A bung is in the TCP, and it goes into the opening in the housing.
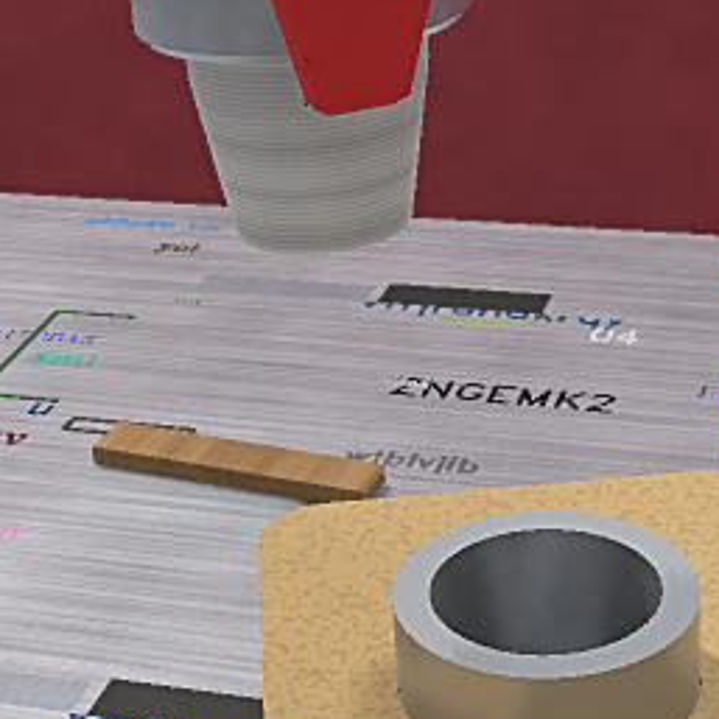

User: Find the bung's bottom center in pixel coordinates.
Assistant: (324, 222)
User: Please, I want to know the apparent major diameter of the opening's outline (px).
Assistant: 233 px
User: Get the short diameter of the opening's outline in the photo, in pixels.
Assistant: 126 px
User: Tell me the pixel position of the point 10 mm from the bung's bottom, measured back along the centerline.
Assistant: (315, 130)
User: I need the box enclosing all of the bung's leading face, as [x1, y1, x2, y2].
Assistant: [237, 193, 411, 253]
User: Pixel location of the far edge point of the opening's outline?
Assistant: (537, 529)
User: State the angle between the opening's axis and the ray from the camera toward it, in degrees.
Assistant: 58°
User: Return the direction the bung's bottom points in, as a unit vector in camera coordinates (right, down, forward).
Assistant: [0.09, 0.93, 0.36]
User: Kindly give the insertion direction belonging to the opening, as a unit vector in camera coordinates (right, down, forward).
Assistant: [0.07, 0.91, 0.41]
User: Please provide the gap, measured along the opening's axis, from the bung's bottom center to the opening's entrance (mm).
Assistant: 41.7 mm
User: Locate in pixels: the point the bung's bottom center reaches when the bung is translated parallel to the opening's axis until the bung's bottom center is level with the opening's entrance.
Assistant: (351, 568)
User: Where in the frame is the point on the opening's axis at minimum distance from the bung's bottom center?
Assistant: (532, 234)
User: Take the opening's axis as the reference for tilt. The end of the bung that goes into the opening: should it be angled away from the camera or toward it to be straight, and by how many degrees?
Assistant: Away from the camera, 3°
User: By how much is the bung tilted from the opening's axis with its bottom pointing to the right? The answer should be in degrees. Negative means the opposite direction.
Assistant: 1
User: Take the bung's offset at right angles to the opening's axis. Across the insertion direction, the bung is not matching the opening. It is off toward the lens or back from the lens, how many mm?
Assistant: Back from the lens, 6.3 mm.
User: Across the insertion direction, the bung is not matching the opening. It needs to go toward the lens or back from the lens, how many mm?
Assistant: Toward the lens, 6.3 mm.
